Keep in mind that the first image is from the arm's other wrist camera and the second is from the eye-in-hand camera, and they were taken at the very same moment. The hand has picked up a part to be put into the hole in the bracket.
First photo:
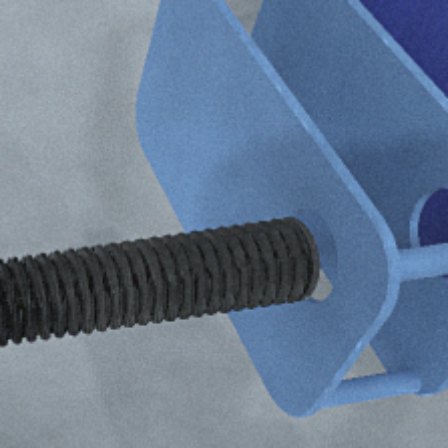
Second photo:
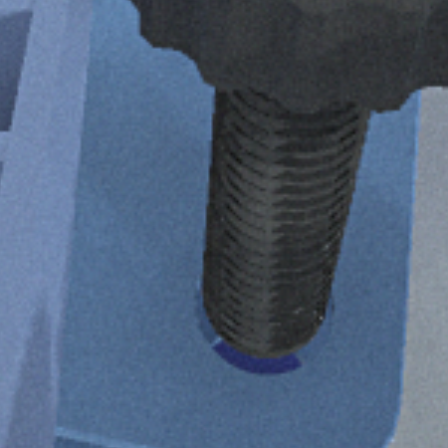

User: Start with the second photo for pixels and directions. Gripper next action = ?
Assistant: It's lined up and straight, so guide it straight in.
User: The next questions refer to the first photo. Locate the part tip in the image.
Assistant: (296, 259)
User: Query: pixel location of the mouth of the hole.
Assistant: (307, 255)
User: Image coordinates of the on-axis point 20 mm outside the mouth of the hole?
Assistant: (204, 271)
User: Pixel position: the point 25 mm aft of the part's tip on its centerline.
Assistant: (165, 278)
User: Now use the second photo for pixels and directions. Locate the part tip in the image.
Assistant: (264, 297)
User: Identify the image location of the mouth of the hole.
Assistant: (264, 303)
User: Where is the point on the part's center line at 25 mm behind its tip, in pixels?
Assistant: (279, 193)
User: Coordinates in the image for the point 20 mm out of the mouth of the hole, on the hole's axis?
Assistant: (275, 224)
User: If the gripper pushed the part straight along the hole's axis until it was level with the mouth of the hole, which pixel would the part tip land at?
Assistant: (263, 306)
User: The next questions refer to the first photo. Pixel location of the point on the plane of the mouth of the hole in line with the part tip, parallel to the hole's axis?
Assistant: (308, 257)
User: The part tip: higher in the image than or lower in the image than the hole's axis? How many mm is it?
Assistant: lower, 0.3 mm
